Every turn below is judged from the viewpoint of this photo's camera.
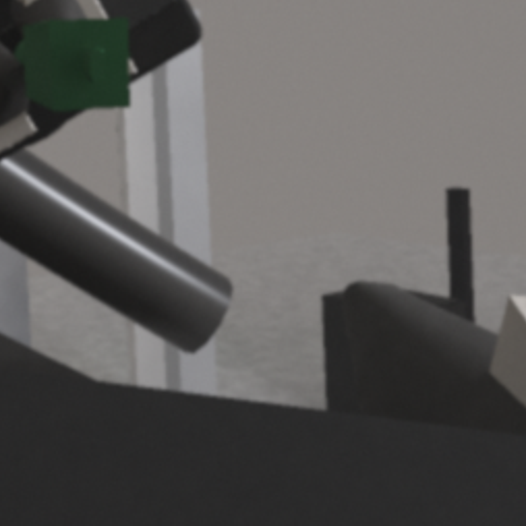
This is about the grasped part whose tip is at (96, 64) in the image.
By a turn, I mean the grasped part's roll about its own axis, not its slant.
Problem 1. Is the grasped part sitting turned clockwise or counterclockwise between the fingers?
clockwise

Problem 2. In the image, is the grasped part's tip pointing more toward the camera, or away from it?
toward
